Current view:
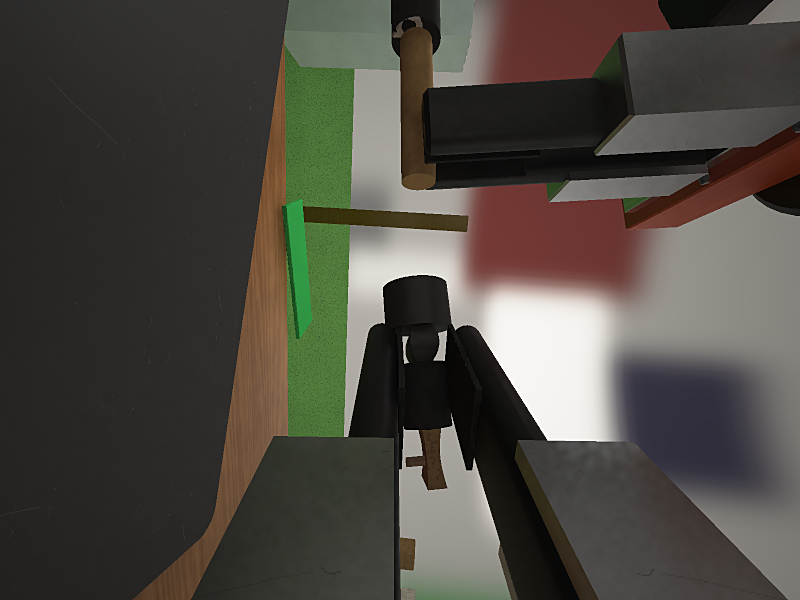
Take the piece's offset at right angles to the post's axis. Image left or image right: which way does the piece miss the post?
Image left
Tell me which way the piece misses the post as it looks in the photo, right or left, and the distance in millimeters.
Left, 2.0 millimeters
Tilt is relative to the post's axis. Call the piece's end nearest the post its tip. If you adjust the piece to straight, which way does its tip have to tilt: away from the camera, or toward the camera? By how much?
Toward the camera, 8 degrees
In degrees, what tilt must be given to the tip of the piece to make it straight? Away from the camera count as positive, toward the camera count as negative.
-8°
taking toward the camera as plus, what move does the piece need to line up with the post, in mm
+1.2 mm
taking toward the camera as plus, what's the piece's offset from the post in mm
-1.2 mm
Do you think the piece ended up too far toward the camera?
No
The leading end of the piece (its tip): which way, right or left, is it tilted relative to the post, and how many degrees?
Left, 5°
